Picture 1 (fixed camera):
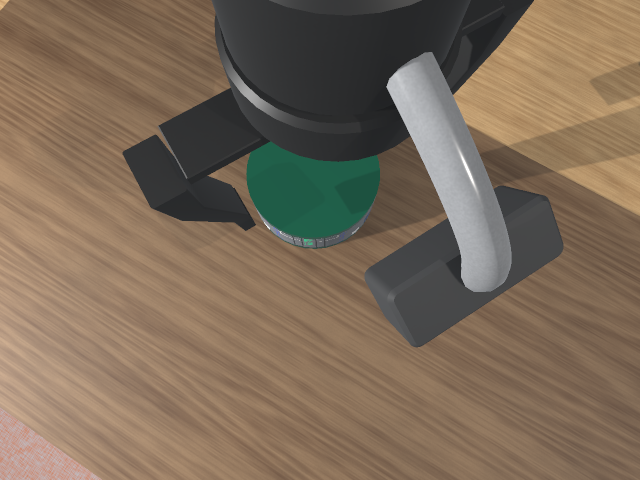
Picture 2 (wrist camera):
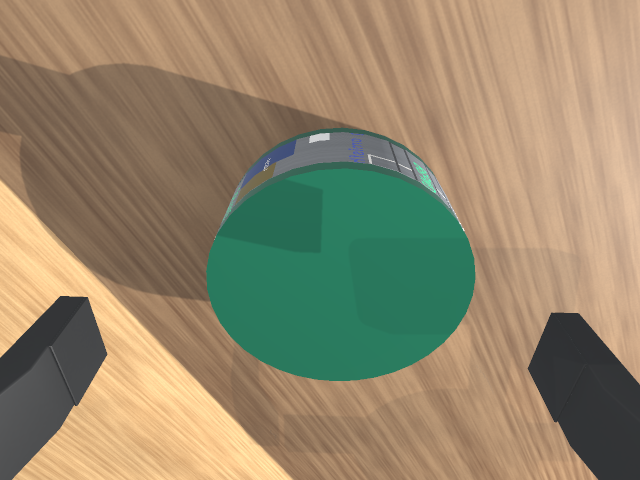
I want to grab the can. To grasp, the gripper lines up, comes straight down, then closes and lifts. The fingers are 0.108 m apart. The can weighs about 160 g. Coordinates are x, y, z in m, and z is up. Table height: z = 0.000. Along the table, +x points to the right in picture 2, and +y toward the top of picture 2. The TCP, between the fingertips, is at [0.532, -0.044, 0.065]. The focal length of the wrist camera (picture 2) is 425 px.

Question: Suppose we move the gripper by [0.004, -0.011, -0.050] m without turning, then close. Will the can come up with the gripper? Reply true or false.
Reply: true
